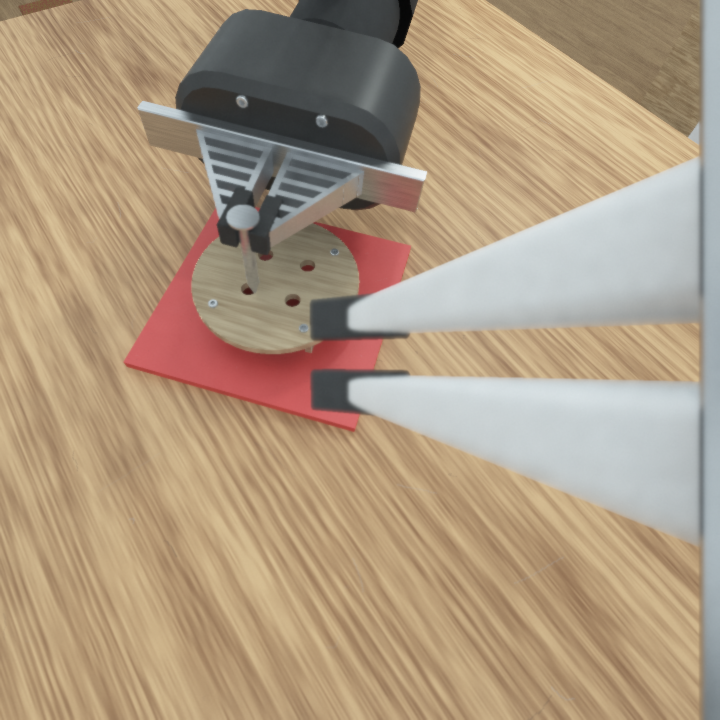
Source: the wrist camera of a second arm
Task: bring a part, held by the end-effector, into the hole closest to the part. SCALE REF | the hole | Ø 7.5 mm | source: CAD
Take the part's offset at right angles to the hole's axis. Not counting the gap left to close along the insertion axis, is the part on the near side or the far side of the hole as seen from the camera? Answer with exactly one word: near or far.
near
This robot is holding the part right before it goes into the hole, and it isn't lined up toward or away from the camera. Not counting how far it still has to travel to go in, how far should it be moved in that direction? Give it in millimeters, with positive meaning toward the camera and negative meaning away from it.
-3.3 mm
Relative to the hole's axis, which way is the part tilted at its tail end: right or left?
right
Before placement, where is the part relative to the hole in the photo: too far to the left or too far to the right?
It's too far to the right.
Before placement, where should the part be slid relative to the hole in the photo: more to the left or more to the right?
It should be slid more to the left.
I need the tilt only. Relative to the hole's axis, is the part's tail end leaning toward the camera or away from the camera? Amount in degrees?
toward, 1.5°
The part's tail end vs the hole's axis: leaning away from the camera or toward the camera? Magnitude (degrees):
toward, 1.5°
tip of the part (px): (254, 293)
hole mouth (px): (248, 288)
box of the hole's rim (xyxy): [240, 282, 256, 295]
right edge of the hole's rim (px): (256, 287)
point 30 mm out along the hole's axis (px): (238, 245)
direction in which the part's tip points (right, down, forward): [-0.09, 0.47, 0.88]
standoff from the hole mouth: 0.2 mm
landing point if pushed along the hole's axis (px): (254, 293)
